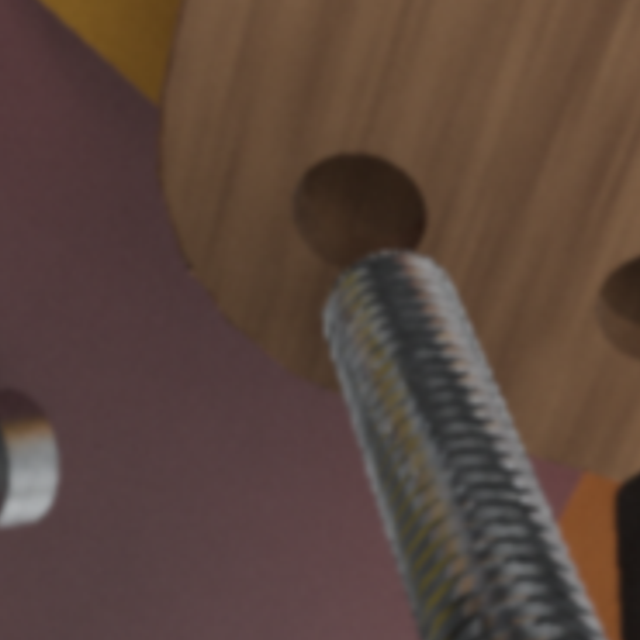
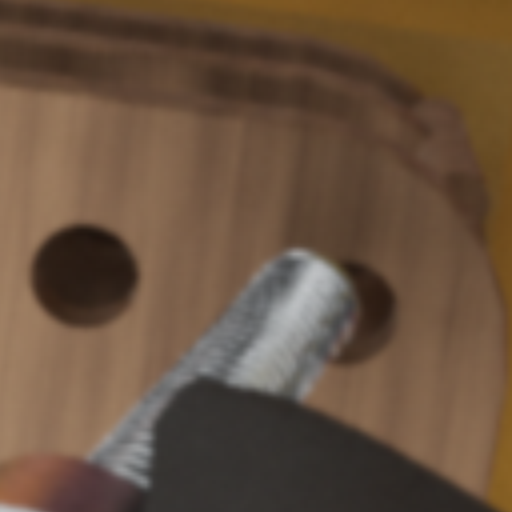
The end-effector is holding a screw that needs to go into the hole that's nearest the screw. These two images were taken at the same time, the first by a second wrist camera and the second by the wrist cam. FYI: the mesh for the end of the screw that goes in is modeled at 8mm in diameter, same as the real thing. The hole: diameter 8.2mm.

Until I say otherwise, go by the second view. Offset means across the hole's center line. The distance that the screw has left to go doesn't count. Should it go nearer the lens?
No
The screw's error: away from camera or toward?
Toward the camera.
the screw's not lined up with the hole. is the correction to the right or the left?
to the right
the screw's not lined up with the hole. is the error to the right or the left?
to the left
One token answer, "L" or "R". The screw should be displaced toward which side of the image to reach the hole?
R
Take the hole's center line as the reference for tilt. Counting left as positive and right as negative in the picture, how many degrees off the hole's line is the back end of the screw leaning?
17°
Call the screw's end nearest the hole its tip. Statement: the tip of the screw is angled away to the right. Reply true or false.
true
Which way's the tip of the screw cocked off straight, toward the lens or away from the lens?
Toward
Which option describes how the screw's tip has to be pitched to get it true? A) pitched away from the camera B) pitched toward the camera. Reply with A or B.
A
